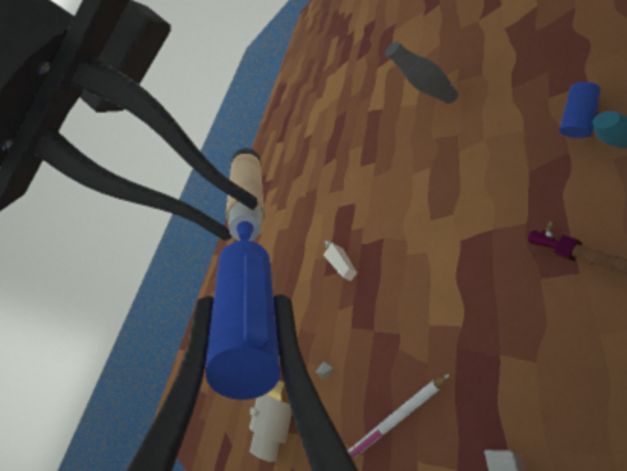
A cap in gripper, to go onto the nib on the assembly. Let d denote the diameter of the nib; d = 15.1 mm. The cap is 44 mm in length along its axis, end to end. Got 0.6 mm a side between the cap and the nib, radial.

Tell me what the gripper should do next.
It's lined up and straight, so slide it straight on.
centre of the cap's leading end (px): x=244, y=261
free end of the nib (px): x=244, y=237
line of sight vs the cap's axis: 39°
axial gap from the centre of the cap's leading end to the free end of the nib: 15 mm
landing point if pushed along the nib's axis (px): x=244, y=237
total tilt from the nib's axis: 0°
